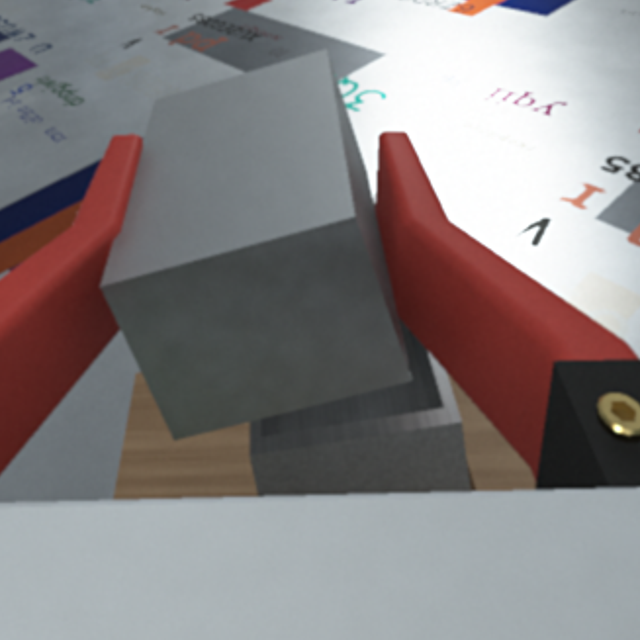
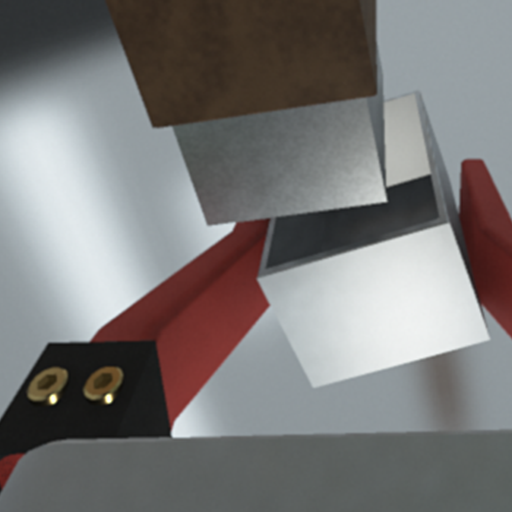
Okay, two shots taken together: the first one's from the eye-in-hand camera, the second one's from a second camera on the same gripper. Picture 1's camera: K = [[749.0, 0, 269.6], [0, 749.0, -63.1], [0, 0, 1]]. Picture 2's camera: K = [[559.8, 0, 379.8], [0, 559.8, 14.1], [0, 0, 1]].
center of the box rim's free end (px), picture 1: (337, 321)
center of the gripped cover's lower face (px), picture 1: (287, 283)
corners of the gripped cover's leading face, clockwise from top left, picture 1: (203, 217), (367, 171), (412, 382), (174, 442)
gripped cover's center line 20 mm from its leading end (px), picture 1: (254, 197)
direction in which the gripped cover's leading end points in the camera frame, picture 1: [0.31, 0.91, 0.28]
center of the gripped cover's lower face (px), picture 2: (352, 166)
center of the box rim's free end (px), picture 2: (310, 137)
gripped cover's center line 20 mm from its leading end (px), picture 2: (379, 231)
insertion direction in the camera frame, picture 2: [-0.16, -0.92, -0.37]
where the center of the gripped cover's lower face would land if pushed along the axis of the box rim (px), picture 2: (345, 130)
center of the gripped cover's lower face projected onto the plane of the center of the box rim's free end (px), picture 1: (296, 326)

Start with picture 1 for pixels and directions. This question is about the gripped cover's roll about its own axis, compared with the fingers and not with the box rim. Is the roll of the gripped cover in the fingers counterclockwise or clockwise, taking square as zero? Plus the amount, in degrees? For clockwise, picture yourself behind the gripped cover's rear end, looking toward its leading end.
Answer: 1° clockwise

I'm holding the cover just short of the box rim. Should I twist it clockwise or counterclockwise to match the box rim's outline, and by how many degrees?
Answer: Counterclockwise, 2 degrees.

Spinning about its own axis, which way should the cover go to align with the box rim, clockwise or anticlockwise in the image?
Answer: It should go anticlockwise.

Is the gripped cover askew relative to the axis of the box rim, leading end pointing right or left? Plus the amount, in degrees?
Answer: 9° right

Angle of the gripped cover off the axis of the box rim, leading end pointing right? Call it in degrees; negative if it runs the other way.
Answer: 9

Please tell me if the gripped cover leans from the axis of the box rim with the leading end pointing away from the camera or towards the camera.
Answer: away

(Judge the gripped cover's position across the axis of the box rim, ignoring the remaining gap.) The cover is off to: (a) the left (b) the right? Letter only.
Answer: a

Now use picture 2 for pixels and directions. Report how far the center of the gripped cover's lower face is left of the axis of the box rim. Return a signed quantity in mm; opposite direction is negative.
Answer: -8

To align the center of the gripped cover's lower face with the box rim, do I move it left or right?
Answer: left
